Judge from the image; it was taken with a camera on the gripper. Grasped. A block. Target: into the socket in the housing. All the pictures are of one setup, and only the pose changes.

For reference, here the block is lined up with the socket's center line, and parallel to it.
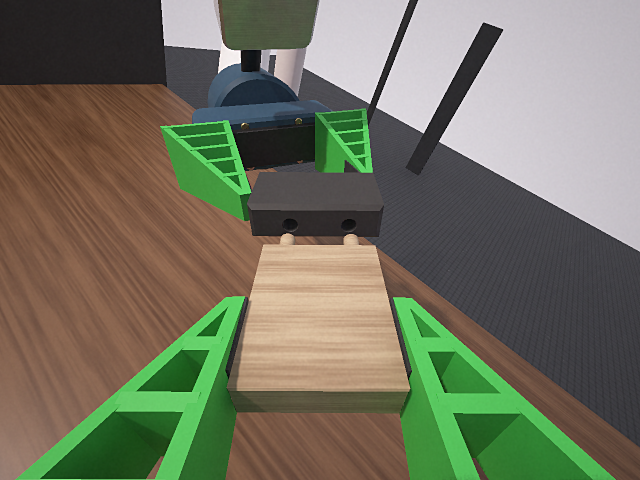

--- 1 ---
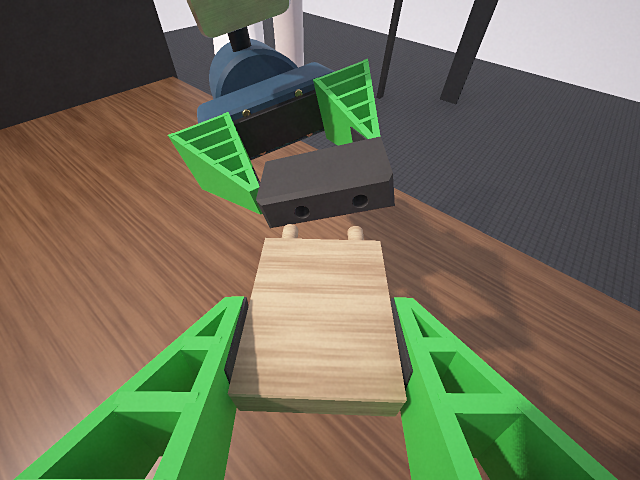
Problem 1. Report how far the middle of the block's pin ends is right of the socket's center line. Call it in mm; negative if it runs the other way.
-3.2

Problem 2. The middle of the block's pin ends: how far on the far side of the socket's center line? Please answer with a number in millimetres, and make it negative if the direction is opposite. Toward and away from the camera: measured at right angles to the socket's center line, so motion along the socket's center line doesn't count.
0.5

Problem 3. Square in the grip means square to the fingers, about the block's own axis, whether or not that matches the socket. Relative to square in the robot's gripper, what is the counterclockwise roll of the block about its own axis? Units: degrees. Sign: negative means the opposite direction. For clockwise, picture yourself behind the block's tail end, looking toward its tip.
0.0

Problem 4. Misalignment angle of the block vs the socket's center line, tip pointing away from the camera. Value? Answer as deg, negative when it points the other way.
0.8

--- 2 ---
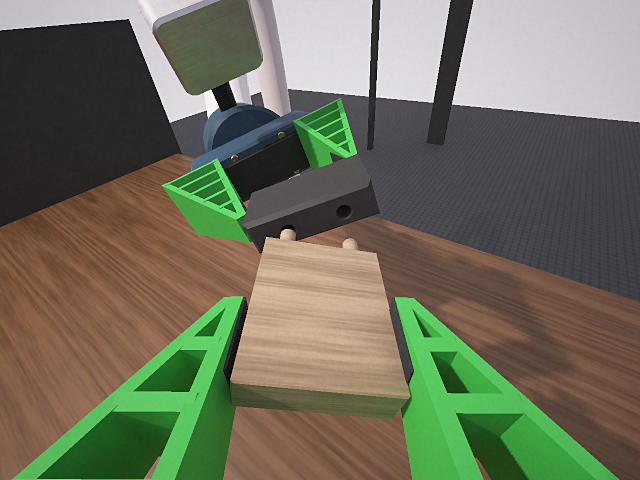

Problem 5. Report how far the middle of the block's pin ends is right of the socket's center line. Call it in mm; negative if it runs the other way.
0.7

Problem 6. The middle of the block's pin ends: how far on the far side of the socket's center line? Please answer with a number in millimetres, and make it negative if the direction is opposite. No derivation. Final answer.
2.4

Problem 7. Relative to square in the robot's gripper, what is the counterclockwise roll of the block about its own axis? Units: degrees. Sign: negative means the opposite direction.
-10.3

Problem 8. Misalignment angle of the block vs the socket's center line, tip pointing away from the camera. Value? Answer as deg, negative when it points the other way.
-2.5

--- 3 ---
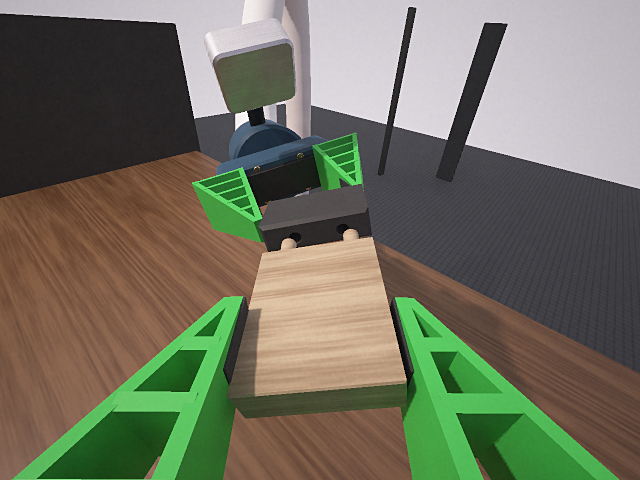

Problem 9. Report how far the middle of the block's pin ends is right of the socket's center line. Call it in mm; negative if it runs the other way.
0.3

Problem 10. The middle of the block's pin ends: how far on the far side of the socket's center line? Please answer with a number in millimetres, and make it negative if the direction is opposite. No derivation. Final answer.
-14.1

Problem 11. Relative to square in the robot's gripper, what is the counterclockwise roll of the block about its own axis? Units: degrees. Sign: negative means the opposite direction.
11.0

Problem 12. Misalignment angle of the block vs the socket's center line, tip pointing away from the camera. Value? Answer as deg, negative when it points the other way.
-5.6

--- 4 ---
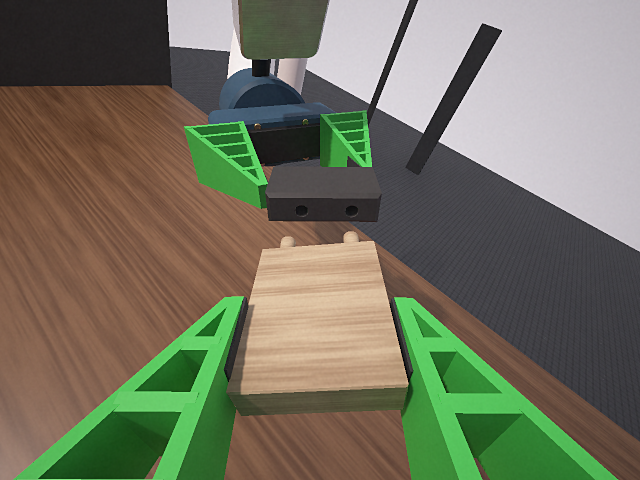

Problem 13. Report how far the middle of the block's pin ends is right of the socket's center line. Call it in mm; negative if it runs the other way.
-3.2

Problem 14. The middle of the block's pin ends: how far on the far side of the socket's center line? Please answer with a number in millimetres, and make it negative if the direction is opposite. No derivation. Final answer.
-5.9

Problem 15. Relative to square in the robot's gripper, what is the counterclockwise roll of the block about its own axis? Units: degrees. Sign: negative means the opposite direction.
6.0

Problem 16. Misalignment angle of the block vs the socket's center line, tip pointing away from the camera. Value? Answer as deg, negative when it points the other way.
0.0

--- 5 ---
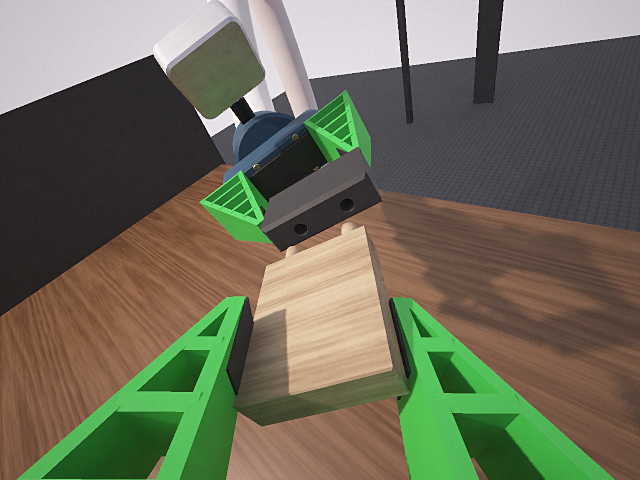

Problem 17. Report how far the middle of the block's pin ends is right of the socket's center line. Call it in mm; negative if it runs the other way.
-1.1

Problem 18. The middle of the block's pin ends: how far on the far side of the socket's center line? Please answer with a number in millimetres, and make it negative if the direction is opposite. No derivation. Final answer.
-1.9

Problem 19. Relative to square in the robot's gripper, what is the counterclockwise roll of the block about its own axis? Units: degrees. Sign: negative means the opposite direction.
28.3

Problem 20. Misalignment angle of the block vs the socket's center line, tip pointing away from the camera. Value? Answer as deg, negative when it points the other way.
0.0

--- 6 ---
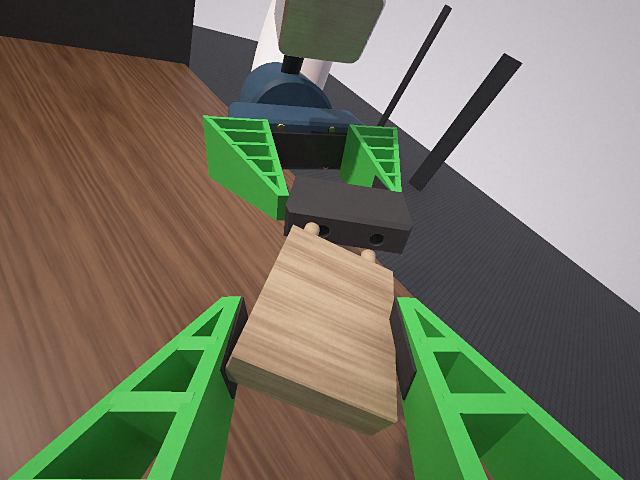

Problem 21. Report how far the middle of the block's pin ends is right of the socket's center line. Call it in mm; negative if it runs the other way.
-3.5

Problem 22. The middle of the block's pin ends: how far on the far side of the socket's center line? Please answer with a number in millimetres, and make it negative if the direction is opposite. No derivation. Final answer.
-6.7

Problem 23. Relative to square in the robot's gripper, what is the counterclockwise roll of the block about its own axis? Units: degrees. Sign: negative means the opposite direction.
-23.4

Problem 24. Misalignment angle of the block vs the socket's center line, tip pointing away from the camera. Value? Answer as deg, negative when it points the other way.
1.1

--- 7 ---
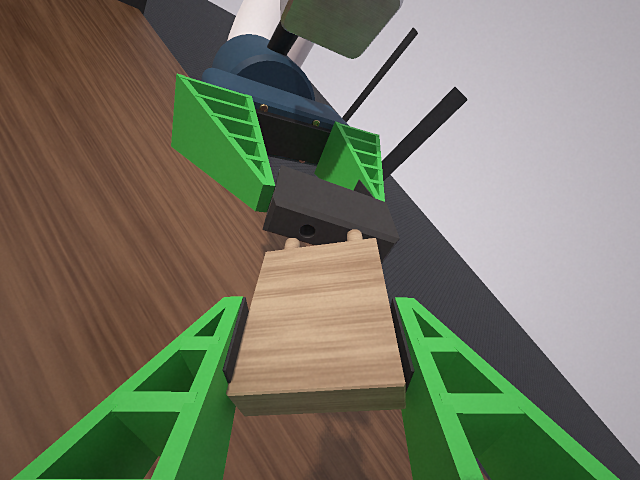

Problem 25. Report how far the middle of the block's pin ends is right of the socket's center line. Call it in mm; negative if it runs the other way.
-4.6

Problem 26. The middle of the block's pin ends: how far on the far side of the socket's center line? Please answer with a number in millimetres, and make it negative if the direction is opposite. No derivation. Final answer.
-4.8

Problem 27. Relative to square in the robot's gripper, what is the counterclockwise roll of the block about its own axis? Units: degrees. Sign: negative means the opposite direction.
11.1

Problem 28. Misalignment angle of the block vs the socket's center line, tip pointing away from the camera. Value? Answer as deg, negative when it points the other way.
0.3
